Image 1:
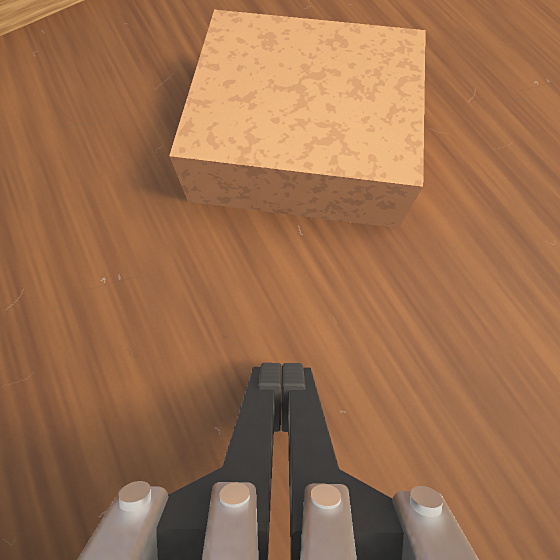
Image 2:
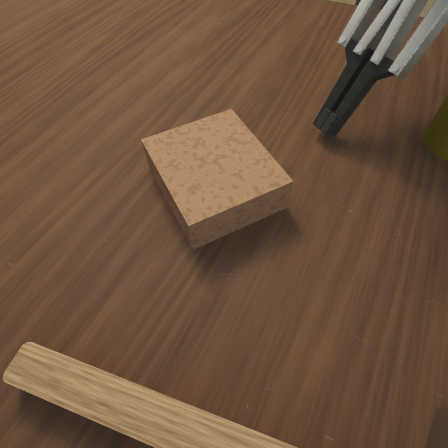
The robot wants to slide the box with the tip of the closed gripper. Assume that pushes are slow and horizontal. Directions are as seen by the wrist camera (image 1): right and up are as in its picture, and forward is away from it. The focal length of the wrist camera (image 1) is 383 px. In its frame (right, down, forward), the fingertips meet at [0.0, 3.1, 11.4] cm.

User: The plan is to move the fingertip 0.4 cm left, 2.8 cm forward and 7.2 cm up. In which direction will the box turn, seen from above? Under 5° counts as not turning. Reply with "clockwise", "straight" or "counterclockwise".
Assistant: clockwise
